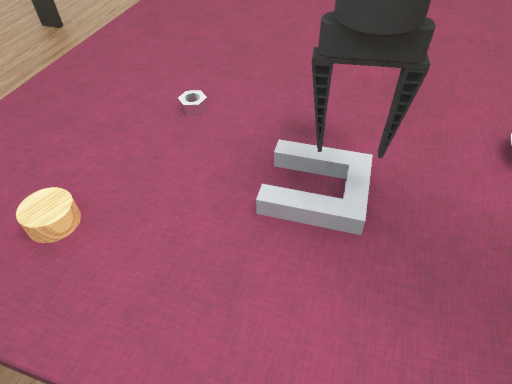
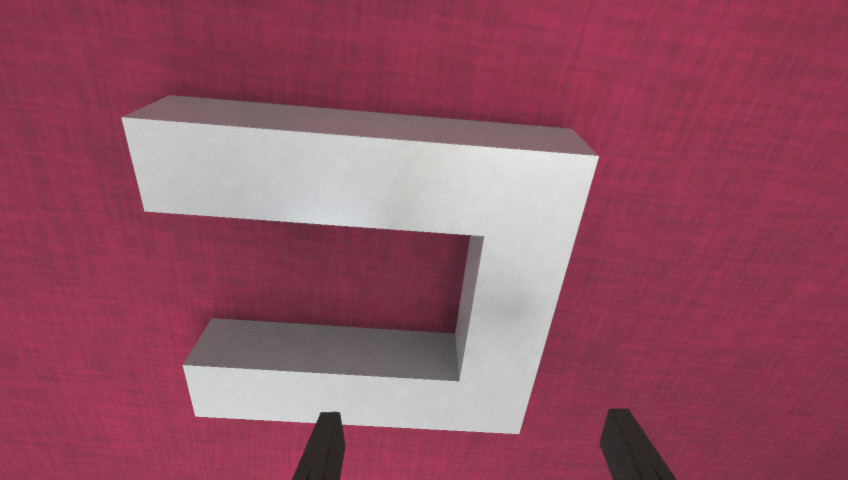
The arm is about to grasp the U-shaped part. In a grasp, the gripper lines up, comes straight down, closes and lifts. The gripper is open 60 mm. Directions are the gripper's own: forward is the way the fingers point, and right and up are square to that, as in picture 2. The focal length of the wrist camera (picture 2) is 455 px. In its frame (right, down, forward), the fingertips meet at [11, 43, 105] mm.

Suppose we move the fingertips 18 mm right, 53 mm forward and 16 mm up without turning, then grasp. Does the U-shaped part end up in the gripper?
Yes

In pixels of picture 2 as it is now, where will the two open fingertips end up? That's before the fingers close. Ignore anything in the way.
[419, 248] and [611, 246]

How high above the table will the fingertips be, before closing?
15 mm

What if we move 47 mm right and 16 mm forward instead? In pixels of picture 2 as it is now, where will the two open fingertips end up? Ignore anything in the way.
[531, 375] and [763, 372]

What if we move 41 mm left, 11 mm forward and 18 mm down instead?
[207, 440] and [427, 437]

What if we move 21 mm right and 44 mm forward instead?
[431, 308] and [622, 306]
